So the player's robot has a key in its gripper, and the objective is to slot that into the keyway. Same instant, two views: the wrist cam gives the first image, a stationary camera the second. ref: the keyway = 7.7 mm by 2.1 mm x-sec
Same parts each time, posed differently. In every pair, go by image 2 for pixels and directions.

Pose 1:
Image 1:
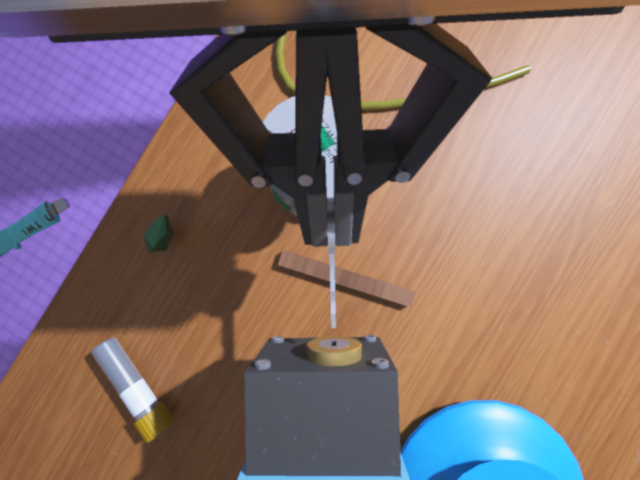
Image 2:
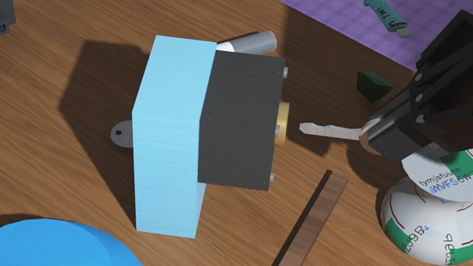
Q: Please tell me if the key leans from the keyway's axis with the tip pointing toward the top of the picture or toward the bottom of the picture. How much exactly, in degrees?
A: 0 degrees
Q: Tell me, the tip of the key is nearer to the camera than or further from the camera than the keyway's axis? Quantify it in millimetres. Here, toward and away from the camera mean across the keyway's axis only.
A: 0.0 mm
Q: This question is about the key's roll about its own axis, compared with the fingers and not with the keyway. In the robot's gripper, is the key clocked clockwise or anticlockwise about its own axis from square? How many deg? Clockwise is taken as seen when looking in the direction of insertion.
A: 0 degrees
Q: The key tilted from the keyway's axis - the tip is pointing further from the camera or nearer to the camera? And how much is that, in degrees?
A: 0 degrees
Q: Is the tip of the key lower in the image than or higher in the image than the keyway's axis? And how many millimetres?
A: 0.0 mm
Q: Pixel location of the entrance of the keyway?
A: x=286, y=124

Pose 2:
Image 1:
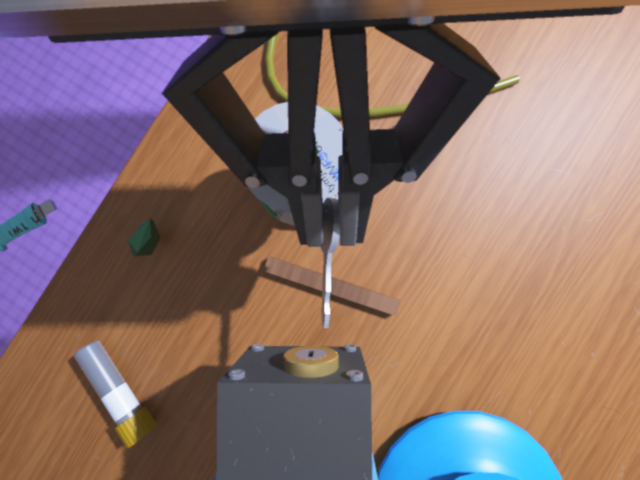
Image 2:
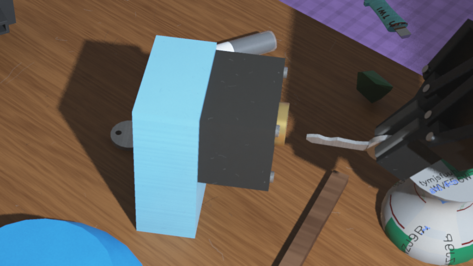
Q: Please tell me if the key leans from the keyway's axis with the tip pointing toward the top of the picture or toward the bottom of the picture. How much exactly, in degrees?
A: 2 degrees up
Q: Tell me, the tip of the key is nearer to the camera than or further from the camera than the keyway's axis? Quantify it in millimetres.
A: 3.9 mm nearer
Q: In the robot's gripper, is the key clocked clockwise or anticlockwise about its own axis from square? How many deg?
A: 16 degrees anticlockwise
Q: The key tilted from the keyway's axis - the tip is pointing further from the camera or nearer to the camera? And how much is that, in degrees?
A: 2 degrees further
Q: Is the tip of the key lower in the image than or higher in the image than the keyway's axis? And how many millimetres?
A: 4.9 mm lower
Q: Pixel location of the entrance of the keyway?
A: x=286, y=124

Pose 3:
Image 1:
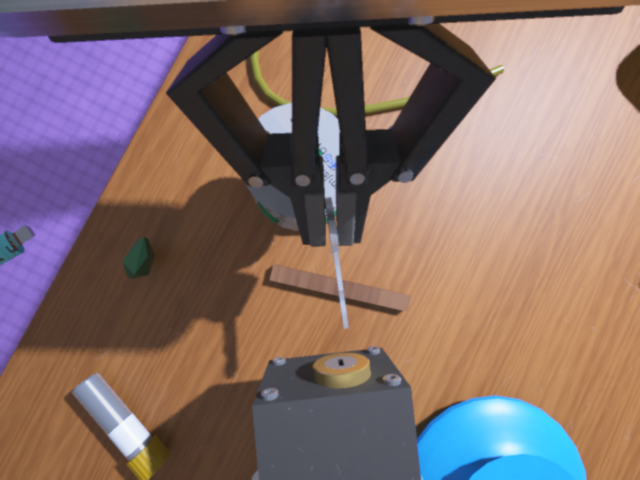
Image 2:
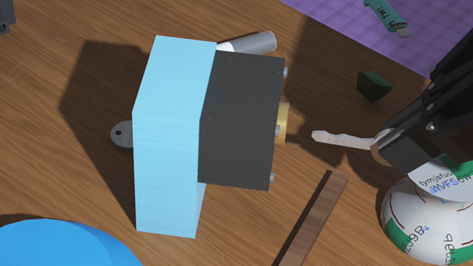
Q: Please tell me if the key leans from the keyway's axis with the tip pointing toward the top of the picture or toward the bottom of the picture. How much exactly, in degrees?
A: 2 degrees up
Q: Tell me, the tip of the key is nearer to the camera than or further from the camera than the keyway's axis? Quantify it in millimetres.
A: 2.2 mm nearer
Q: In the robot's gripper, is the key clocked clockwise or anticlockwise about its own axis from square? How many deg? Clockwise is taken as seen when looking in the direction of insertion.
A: 0 degrees
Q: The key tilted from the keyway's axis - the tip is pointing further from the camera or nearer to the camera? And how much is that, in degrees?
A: 5 degrees nearer
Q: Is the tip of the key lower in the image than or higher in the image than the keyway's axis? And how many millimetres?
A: 3.1 mm lower
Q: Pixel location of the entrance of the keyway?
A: x=286, y=124

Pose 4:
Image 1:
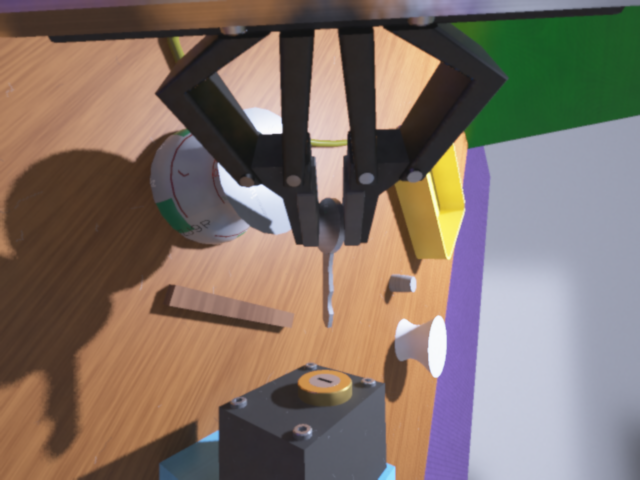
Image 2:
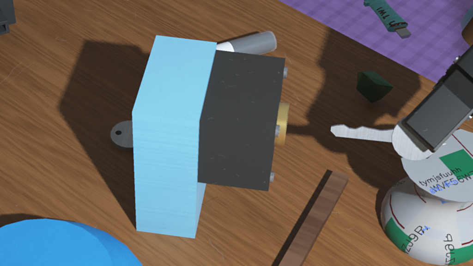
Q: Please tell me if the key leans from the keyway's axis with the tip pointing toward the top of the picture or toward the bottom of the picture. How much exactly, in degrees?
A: 1 degree down
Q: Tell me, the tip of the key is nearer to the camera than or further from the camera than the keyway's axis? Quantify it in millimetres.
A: 1.8 mm nearer
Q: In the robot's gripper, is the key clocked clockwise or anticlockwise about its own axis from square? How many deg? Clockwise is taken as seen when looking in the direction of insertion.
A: 30 degrees anticlockwise
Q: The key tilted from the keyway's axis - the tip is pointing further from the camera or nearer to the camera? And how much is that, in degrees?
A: 1 degree further
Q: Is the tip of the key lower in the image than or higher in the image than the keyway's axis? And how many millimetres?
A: 1.0 mm higher
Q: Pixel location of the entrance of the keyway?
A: x=286, y=124
